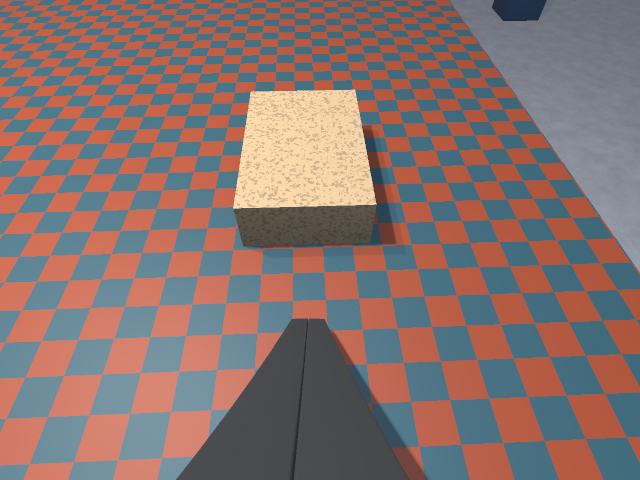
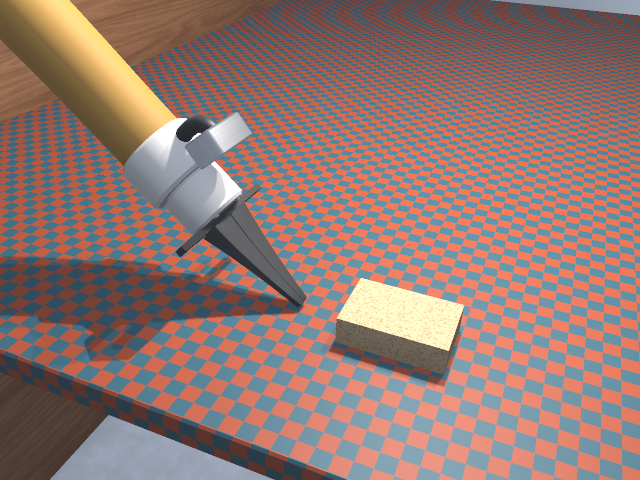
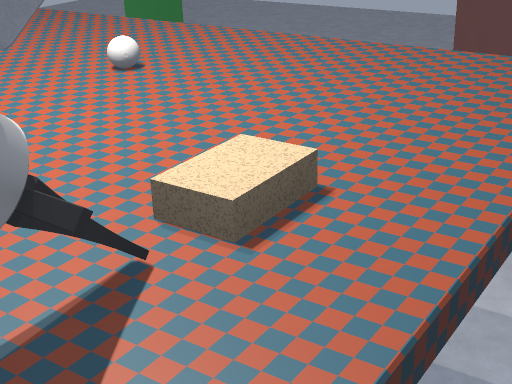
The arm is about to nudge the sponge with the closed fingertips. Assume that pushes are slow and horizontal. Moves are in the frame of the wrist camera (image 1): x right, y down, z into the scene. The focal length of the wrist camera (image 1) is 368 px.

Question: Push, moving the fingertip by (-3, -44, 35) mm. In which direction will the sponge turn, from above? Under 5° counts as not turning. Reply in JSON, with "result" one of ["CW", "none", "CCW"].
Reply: {"result": "none"}

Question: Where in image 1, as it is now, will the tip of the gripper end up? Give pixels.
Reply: (305, 218)

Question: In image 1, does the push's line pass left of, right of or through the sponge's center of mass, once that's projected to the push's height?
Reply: Through it
